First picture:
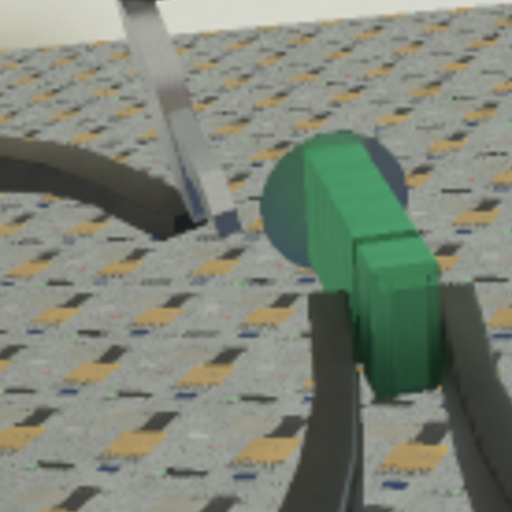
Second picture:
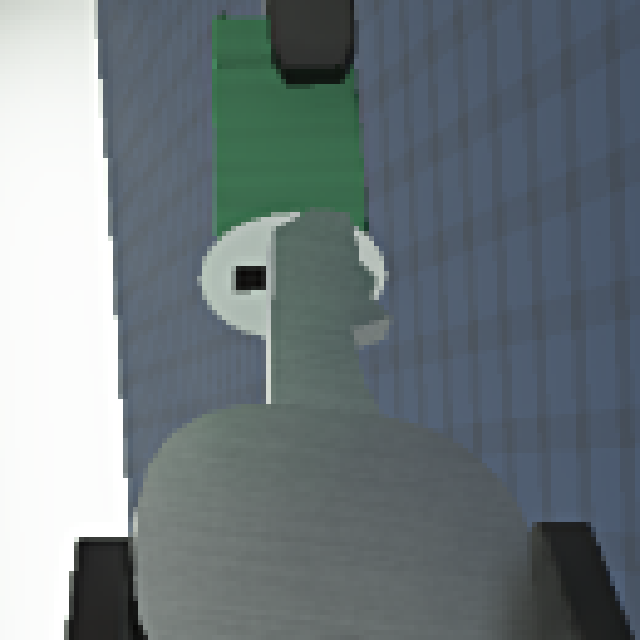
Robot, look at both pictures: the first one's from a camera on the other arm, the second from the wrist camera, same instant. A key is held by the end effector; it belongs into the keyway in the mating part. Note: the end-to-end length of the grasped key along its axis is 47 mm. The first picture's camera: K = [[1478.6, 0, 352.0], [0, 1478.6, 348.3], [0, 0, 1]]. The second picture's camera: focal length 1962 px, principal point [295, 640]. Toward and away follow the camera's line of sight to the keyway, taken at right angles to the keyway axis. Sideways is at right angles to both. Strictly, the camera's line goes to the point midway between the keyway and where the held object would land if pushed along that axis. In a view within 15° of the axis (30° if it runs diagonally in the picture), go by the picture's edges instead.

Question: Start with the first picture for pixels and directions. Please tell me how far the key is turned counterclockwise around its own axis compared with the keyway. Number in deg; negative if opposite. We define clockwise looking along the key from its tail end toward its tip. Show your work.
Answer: Across its tip, its midline runs from [216, 226] to [239, 219]
Matched to the keyway, that would run from [215, 224] to [239, 221]
So it's rolled about 11° clockwise
=> -11

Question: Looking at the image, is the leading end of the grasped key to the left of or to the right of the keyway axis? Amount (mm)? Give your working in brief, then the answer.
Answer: Tip at [227, 223], keyway at [334, 203]
Gap along the axis ≈ 3.7 mm
Pushed straight in, it lands at [233, 238]
Its miss has a component of 106.5 px left
Scale that way ≈ 10.16 px/mm
Offset = 106.5 / 10.16 = 10.5 mm
=> Left, 10.5 mm

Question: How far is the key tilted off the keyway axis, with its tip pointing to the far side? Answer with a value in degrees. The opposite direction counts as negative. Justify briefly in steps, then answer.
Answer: Tip at [227, 223]
30 mm back along its center line: [173, 113]
If it were straight, that would be at [188, 120]
The difference has a component of 12.6 px to the near side
At about 8.11 px/mm, that's 12.6 / 8.11 = 1.6 mm
Its tail end leans asin(1.6 / 30) = 3° that way, so its tip points to the far side
=> 3

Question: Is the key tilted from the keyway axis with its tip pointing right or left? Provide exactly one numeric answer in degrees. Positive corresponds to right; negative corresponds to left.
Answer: 2

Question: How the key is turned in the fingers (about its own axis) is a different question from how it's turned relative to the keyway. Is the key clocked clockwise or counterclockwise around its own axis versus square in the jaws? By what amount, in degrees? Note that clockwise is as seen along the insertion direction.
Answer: Clockwise, 11°

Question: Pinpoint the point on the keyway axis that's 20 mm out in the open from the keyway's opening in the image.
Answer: [295, 132]

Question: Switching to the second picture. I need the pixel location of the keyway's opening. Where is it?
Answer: [292, 278]

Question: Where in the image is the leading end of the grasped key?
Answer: [327, 222]

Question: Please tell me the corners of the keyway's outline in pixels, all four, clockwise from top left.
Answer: [233, 266], [352, 264], [350, 289], [234, 291]

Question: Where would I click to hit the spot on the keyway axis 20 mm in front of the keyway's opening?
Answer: [302, 479]

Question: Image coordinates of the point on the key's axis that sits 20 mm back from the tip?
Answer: [331, 425]

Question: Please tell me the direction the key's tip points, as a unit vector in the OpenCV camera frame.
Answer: [0.00, -0.82, 0.57]

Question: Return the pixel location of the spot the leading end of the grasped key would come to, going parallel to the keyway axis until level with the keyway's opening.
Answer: [325, 186]
